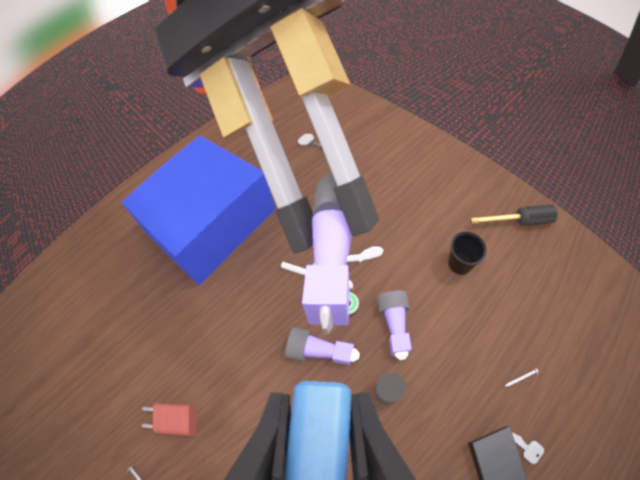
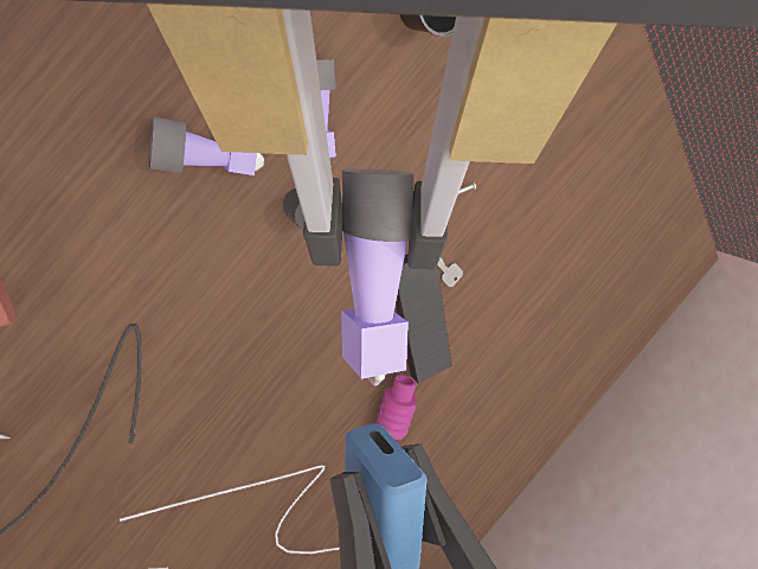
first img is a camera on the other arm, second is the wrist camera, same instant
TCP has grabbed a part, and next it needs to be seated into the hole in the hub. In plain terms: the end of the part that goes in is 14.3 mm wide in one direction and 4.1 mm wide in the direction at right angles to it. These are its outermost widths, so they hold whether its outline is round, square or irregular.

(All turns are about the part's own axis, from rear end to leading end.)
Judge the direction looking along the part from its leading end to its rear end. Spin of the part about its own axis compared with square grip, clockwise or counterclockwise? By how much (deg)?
clockwise, 24°
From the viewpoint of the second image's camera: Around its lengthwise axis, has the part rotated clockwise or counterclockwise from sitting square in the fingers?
counterclockwise
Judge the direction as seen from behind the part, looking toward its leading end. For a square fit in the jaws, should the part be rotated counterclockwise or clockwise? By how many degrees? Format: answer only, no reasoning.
clockwise, 24°
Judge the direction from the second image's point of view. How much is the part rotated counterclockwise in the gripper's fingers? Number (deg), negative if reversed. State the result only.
+24
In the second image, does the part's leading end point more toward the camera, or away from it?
away
